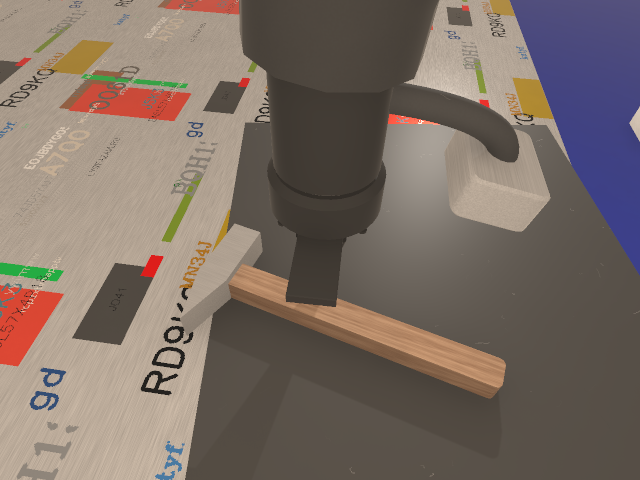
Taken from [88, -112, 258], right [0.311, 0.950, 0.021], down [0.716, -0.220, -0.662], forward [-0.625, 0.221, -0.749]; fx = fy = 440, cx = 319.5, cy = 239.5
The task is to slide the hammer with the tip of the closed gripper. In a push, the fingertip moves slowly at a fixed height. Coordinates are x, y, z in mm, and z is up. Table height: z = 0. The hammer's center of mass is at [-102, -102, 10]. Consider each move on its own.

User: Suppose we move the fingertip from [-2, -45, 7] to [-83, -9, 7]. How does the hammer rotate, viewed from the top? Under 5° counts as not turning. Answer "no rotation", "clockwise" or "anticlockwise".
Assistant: anticlockwise

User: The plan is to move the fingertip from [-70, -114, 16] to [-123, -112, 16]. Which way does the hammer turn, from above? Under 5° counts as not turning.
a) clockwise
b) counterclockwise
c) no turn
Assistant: a

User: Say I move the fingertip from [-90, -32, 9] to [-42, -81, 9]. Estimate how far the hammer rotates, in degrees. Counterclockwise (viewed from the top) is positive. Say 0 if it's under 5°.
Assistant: -34

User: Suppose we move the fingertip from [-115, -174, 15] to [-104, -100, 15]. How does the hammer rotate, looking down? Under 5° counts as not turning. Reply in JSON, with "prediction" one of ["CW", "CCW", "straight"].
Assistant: {"prediction": "straight"}

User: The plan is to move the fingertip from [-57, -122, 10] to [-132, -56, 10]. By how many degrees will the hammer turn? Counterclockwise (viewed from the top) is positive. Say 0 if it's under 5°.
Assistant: 70

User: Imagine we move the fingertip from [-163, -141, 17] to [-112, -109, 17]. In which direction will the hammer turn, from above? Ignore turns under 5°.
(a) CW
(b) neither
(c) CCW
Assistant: b
